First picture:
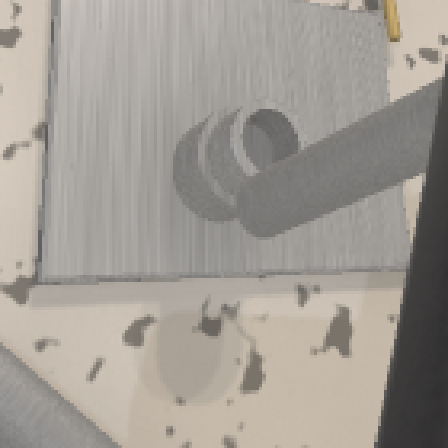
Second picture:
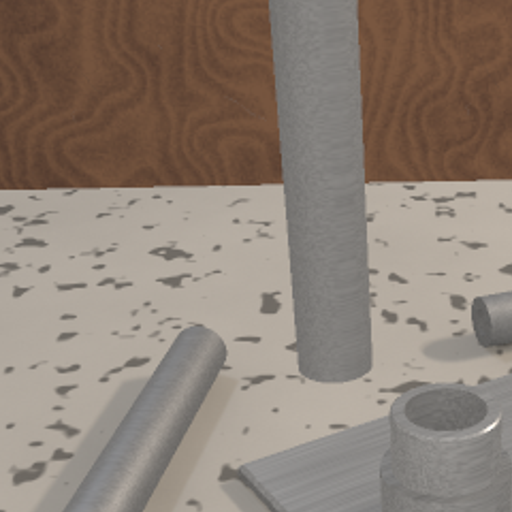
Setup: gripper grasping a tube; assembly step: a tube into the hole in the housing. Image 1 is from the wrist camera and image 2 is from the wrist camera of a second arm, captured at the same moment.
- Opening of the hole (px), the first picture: (271, 140)
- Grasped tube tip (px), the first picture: (262, 205)
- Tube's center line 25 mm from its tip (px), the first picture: (335, 171)
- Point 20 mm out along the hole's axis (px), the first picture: (322, 112)
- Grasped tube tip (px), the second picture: (335, 365)
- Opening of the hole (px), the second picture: (445, 409)
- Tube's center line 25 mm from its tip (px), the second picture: (326, 220)
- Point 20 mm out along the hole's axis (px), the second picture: (445, 301)
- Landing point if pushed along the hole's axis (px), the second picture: (338, 414)
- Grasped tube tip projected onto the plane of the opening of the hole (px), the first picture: (238, 216)
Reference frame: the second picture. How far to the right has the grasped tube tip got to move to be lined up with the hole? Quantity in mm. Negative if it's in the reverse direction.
18
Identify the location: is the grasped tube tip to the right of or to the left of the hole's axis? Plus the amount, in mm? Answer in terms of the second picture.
Left, 18 mm
